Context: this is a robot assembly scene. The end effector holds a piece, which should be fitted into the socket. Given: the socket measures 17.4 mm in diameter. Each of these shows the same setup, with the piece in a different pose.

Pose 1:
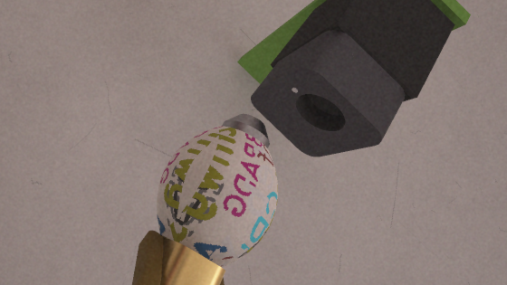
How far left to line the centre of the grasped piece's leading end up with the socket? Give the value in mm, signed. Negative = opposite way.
-15.7
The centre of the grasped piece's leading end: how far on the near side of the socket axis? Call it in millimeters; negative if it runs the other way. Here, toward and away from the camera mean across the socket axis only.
7.3
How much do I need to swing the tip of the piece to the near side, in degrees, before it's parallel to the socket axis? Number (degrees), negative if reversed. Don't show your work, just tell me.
-5.7
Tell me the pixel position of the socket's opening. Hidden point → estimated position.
(319, 113)
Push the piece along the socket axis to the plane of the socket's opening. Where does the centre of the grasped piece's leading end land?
(286, 76)

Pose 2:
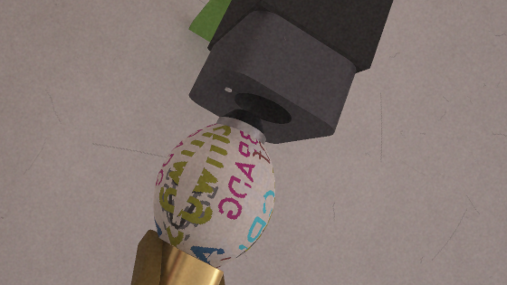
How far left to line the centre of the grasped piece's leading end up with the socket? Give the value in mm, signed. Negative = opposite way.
-3.0
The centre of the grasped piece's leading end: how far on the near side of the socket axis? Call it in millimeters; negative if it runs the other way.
-4.9
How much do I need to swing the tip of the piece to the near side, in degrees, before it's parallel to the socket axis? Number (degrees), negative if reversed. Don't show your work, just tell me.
0.0
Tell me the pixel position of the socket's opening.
(262, 108)
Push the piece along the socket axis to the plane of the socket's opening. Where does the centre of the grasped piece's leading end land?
(250, 110)

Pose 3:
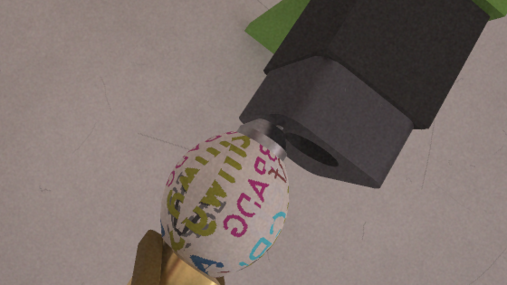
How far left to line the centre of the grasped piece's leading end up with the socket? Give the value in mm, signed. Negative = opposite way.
-12.4
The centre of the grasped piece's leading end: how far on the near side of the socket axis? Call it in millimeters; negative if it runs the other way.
6.5
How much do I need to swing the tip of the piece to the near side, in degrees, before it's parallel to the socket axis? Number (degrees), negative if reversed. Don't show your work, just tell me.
0.0
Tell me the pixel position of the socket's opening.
(310, 149)
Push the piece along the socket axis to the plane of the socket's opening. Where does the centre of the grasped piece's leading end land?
(275, 121)

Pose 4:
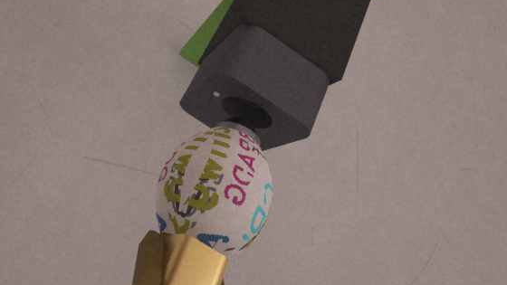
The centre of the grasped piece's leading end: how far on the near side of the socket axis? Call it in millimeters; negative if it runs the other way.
-3.2
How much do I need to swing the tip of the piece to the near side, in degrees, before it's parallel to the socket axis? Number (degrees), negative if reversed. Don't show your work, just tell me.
5.9
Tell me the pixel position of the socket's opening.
(246, 113)
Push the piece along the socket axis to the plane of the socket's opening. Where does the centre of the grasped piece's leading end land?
(245, 117)

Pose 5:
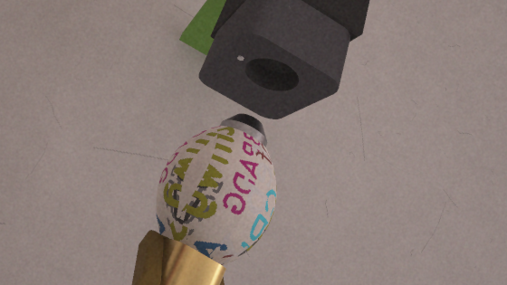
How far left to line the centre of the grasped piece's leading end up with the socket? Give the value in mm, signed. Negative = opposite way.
-1.9
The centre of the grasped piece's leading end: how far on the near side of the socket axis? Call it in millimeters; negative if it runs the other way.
-3.9
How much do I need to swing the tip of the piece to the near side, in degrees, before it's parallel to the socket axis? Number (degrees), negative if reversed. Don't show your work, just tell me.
-1.6
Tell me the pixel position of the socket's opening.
(271, 75)
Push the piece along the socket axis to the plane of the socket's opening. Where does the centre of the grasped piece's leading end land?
(263, 79)

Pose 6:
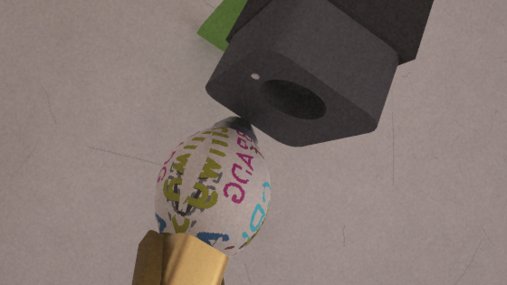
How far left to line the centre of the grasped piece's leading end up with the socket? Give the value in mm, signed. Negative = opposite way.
-10.5
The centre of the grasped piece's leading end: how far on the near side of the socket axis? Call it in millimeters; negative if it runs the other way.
-28.3
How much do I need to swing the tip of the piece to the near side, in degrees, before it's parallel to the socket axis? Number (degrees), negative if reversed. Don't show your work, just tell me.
9.0
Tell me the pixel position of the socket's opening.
(291, 100)
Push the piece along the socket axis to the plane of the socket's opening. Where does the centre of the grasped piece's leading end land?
(240, 122)

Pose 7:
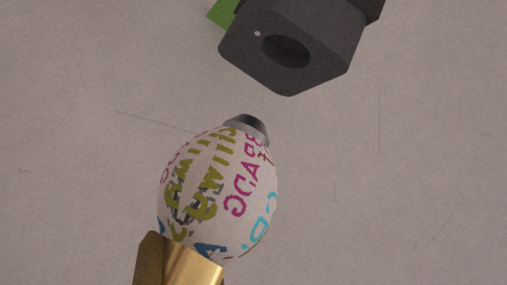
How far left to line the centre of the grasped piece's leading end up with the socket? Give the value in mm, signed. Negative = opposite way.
0.0
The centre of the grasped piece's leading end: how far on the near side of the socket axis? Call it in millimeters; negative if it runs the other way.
0.0
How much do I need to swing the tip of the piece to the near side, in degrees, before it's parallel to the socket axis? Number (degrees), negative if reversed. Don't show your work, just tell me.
0.0
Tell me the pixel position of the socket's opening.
(285, 52)
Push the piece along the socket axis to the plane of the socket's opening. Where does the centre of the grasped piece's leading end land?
(285, 52)
